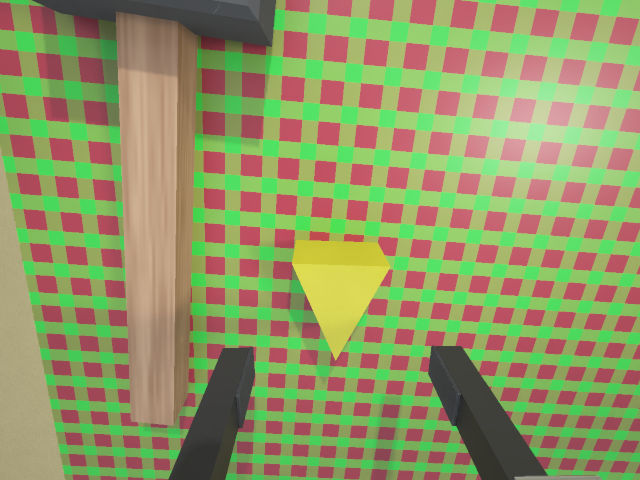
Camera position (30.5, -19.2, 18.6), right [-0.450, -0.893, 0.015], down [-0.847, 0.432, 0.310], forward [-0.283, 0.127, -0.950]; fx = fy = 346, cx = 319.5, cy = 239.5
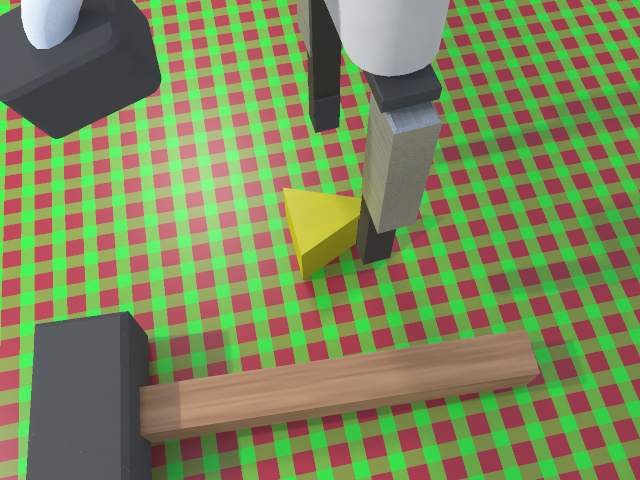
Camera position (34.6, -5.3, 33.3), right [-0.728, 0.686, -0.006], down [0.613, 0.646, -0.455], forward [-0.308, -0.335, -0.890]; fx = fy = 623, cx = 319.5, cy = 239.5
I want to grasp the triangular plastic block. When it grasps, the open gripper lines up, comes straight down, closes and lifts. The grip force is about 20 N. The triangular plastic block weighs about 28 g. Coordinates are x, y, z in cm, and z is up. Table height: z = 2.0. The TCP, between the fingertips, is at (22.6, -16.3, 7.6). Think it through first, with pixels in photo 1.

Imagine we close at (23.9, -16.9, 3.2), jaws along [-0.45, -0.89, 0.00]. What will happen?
Open fingertips: (267, 278) and (404, 277)
Their height above the table: 1.2 cm
Way in: clear.
The fingers overlap it by 1.9 cm from their tips.
Width at the pads: 3.3 cm
Once gripped, the pads press on it about 25° from head-on.
Weight: about 28 g
Center of mass: (337, 283), 0.1 cm horizontally from the middle of where it's gripped
The pads can hold that.
Answer: It's held firmly, and lifts cleanly.
